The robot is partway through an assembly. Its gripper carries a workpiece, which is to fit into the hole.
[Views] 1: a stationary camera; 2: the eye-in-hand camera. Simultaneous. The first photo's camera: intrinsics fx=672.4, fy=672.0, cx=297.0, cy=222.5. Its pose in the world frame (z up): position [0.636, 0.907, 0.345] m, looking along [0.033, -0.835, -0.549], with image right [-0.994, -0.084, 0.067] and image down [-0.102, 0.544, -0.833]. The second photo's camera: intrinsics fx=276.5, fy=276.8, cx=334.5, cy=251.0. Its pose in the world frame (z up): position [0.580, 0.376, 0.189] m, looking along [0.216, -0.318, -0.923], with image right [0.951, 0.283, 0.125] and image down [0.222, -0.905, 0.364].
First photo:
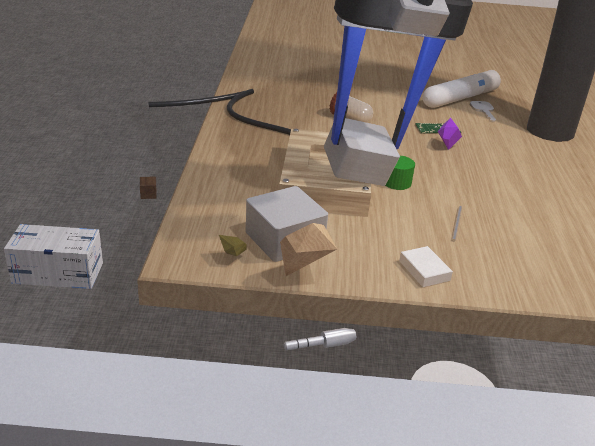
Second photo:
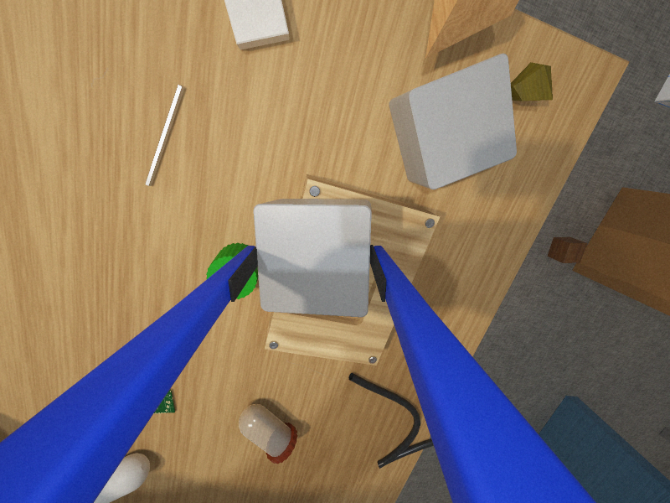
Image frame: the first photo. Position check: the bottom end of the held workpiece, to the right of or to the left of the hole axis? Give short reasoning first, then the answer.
Leading end at (353, 165), hole at (337, 159)
Gap along the axis ≈ 9.3 mm
Pushed straight in, it lands at (352, 174)
Its miss has a component of 17.2 px to the right
Scale that way ≈ 1.0 px/mm
Offset = 17.2 / 1.0 = 17.2 mm
So: right
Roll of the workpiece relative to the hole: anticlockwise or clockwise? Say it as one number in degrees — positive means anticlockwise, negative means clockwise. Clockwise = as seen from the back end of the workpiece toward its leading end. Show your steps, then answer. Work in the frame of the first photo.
Across its leading end, its midline runs from (329, 161) to (377, 170)
Matched to the hole, that would run from (328, 156) to (379, 174)
So it's rolled about 17° anticlockwise
So: 17
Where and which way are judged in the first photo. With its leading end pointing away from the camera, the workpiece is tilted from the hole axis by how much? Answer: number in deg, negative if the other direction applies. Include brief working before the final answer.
Leading end at (353, 165)
30 mm back along its center line: (365, 140)
If it were straight, that would be at (357, 137)
The difference has a component of 0.4 px nearer to the camera
At about 0.46 px/mm, that's 0.4 / 0.46 = 0.9 mm
Its back end leans asin(0.9 / 30) = 2° that way, so its leading end points further from the camera
So: 2
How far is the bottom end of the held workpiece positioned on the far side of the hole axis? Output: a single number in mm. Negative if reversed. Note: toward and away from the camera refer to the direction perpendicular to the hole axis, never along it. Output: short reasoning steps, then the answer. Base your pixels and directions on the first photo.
The first photo: leading end at (353, 165), hole at (337, 159)
The second photo: leading end at (323, 245), hole at (334, 284)
Let g be the gap along the axis, d the offset away from the first photo's camera, and s the offset to the right in the first photo
s ≈ 17.1 mm
In the first photo it looks -4.4 mm out along the axis: 0.89 g + 0.46 d - 0.01 s = -4.4
In the second photo it looks -0.5 mm across the axis (right is positive): -0.52 d - 0.85 s = -0.5
Solving: g = 9.2 mm, d = -27.0 mm
So: -27.0
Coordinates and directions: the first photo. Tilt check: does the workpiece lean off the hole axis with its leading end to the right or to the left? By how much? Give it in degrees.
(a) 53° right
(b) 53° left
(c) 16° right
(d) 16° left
d
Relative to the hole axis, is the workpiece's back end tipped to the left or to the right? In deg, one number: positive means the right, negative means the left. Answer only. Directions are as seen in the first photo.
16
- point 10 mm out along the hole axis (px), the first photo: (338, 150)
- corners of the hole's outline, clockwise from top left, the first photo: (311, 143), (365, 149), (365, 175), (307, 169)
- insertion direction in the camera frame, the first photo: [-0.07, 0.83, 0.55]
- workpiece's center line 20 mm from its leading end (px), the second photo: (317, 254)
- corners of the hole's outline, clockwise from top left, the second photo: (303, 234), (388, 254), (361, 326), (282, 312)
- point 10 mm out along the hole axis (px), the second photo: (336, 291)
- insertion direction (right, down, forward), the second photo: [-0.13, -0.36, 0.92]
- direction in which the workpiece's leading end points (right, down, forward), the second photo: [0.12, -0.26, 0.96]
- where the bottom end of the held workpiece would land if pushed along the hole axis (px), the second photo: (322, 240)
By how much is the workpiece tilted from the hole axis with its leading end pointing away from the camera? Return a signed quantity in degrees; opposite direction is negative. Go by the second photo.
10
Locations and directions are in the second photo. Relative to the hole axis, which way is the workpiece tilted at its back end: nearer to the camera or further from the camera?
nearer
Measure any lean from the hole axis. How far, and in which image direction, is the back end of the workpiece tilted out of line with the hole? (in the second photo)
12° to the left
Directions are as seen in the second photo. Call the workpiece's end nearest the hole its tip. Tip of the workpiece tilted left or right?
Right
